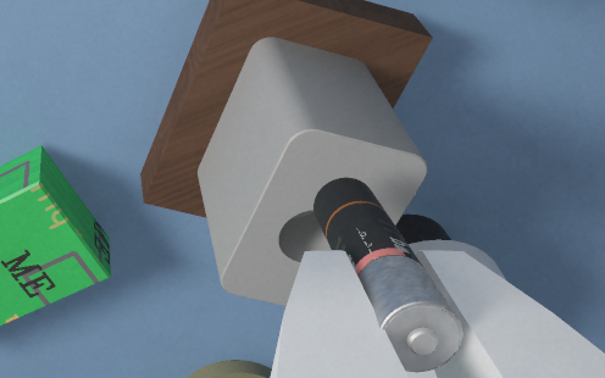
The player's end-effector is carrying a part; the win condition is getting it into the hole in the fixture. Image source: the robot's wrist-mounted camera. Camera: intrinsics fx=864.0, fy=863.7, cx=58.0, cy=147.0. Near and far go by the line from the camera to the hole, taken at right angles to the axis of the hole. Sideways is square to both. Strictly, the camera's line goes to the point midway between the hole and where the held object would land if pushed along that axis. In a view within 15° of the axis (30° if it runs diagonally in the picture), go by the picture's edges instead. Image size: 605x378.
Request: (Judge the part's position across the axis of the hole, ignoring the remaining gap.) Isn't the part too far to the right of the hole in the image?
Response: Yes
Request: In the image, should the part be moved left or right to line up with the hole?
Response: Left
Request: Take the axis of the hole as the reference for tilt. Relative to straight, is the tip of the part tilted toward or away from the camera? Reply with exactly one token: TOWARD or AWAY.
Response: AWAY
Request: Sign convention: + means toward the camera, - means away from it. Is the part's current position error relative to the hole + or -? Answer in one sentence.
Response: The error is +.
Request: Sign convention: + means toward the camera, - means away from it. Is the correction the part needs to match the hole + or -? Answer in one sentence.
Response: The correction is -.
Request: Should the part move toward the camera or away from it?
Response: away
